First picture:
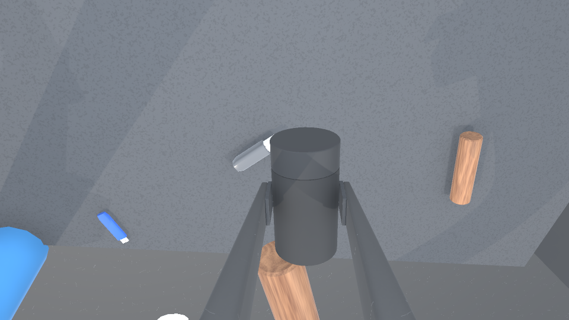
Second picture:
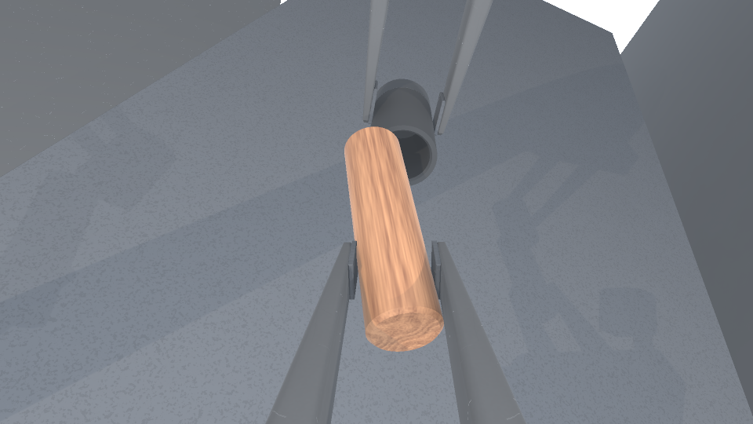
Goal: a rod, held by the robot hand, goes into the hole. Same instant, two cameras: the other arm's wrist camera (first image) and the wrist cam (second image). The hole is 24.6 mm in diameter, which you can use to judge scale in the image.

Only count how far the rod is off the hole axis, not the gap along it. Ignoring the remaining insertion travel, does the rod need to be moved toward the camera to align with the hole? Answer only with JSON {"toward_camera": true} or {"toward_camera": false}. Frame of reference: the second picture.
{"toward_camera": false}
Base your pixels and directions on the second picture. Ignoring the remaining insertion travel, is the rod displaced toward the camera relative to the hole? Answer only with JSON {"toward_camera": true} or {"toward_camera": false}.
{"toward_camera": true}
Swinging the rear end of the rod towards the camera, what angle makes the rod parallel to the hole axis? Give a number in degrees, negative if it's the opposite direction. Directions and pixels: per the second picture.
+10
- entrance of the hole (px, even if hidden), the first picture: [305, 245]
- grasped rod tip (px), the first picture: [277, 255]
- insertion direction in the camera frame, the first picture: [-0.03, -0.91, -0.41]
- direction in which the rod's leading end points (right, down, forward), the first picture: [-0.21, -0.83, -0.52]
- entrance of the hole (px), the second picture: [402, 157]
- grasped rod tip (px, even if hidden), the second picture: [371, 148]
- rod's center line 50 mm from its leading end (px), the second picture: [387, 232]
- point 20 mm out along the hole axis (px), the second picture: [403, 180]
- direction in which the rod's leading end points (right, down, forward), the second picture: [-0.12, -0.70, 0.71]
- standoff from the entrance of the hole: 3.4 mm
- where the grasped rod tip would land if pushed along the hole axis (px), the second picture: [372, 144]
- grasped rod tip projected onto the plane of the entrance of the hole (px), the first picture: [276, 249]
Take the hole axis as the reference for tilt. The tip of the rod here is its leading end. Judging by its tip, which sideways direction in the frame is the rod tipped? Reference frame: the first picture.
Left
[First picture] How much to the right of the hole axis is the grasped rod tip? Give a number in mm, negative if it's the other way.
-14.5
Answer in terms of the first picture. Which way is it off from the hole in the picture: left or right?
Left
